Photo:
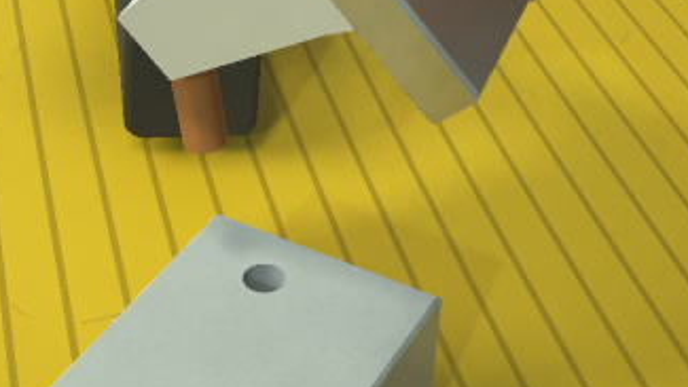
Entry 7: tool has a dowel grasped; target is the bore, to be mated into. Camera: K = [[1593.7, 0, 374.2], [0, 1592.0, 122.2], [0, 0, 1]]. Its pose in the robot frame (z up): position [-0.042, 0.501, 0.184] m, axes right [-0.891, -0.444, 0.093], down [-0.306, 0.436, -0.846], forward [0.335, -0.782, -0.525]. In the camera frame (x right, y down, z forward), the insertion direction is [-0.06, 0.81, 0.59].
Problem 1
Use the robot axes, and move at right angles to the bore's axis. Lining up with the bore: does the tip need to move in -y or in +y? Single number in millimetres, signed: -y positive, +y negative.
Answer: 9.8
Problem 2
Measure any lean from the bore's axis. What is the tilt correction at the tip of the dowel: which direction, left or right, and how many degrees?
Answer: Left, 9°
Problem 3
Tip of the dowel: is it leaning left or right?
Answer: Right.
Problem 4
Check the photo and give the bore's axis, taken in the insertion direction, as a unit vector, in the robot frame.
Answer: [0.00, -0.08, -1.00]
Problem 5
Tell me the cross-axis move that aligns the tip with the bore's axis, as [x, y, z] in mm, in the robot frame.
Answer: [-4.6, -9.8, 0.8]
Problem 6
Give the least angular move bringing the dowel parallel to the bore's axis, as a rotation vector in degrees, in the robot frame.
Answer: [2, -9, 1]
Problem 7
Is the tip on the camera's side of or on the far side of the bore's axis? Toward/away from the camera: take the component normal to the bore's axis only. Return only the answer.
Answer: Camera's side
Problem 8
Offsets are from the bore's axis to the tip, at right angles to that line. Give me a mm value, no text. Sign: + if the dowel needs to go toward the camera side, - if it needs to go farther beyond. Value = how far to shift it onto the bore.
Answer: -6.2
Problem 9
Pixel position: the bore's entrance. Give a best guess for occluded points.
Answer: (264, 278)
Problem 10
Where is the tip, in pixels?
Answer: (206, 141)
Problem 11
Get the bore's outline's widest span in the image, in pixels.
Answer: 43 px
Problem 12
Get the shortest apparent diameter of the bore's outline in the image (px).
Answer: 29 px
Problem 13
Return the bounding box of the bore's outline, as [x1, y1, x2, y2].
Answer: [242, 264, 285, 292]
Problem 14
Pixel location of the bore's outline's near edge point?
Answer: (264, 292)
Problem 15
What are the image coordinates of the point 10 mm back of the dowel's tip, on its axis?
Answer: (195, 82)
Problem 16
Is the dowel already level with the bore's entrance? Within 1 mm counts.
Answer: No
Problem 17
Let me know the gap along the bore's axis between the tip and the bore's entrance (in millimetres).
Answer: 31.8 mm
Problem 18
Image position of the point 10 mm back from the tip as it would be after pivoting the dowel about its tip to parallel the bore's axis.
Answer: (205, 84)
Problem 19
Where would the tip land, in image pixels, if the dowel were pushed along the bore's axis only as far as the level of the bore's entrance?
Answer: (207, 304)
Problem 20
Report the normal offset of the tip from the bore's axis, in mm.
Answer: 10.8 mm
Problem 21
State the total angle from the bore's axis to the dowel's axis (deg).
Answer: 9°
